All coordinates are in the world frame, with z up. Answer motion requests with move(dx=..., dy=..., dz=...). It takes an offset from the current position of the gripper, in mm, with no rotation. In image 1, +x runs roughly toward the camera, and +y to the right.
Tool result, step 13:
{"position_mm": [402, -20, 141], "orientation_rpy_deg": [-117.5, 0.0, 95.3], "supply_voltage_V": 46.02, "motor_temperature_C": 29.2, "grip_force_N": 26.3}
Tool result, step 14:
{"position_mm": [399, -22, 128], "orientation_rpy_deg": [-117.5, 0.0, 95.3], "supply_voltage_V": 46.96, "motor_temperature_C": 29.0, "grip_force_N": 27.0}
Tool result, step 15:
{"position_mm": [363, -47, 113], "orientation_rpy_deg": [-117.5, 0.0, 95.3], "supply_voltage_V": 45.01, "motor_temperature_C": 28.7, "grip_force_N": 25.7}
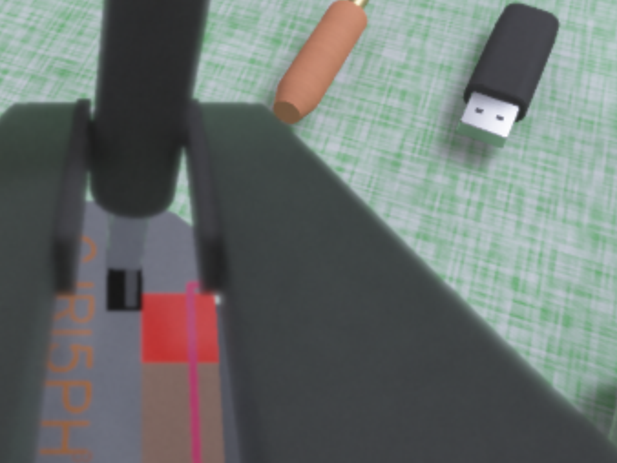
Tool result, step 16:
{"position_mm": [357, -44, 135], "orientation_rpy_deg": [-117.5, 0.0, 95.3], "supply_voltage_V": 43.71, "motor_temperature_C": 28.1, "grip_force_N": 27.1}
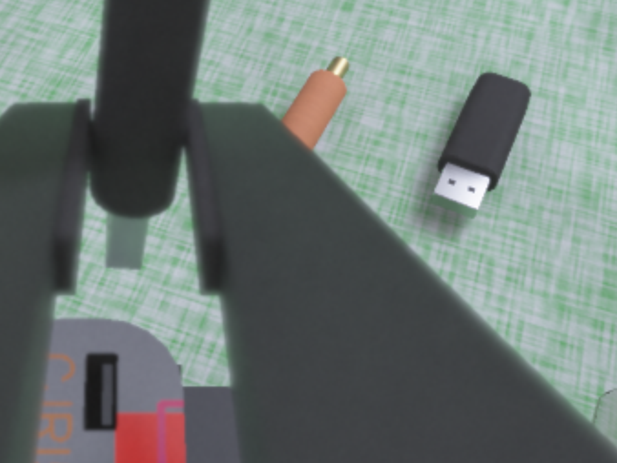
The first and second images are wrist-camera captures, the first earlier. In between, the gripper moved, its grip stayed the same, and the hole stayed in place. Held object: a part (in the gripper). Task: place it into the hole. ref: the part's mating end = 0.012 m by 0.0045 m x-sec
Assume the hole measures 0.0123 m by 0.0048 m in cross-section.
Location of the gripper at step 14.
[399, -22, 128]
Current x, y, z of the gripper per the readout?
[357, -44, 135]
